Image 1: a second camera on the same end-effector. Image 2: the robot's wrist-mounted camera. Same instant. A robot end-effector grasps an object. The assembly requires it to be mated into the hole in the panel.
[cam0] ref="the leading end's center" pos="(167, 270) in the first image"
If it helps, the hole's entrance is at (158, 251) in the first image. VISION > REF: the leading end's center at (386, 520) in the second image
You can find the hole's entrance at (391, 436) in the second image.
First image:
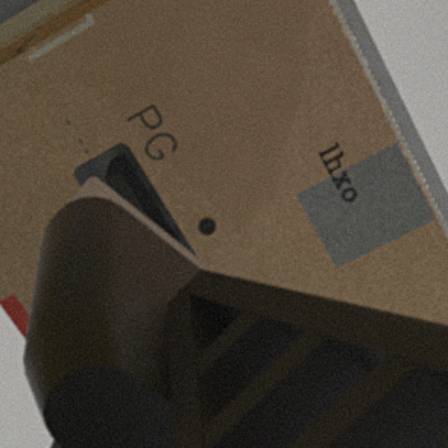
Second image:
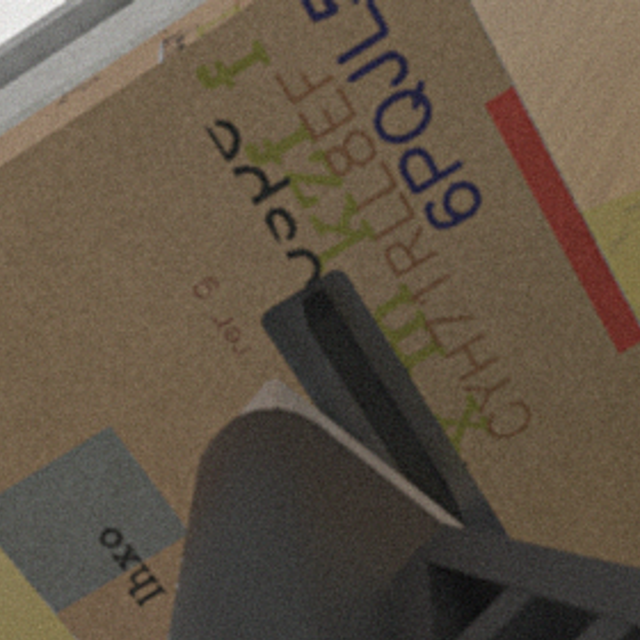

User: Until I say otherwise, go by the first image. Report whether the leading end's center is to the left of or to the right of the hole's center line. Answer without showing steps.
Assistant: Right
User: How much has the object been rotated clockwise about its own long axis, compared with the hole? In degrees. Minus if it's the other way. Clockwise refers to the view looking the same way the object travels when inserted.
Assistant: -18
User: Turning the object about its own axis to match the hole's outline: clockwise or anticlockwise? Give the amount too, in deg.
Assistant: Clockwise, 18°
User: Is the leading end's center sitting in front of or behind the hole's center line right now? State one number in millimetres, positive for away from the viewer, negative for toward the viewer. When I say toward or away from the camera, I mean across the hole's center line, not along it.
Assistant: -2.3
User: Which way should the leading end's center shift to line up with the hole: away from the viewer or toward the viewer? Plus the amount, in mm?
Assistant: Away, 2.3 mm
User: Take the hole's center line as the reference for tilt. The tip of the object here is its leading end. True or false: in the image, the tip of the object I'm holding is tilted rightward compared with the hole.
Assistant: False
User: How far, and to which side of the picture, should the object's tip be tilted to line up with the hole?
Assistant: 5° to the right
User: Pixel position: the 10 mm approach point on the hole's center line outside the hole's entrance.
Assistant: (153, 289)
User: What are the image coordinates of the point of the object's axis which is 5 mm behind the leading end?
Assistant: (169, 291)
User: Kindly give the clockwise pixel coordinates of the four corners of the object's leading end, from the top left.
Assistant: (92, 173), (275, 319), (235, 358), (53, 219)
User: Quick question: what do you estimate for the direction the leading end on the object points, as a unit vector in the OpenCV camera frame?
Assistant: [-0.06, -0.49, 0.87]
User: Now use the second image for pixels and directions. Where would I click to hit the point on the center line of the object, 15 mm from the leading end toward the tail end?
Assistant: (394, 623)
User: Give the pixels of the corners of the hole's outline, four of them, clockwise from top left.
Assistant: (255, 316), (340, 264), (515, 544), (437, 590)
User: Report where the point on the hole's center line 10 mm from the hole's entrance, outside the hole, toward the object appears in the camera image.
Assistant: (408, 490)
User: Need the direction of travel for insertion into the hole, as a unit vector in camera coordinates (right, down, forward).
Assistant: [-0.14, -0.49, 0.86]
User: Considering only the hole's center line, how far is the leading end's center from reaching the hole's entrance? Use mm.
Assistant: 9.9 mm
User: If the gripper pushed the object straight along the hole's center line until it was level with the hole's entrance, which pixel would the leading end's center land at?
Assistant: (371, 464)
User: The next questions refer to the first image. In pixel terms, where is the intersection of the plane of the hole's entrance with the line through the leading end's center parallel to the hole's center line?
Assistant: (171, 233)
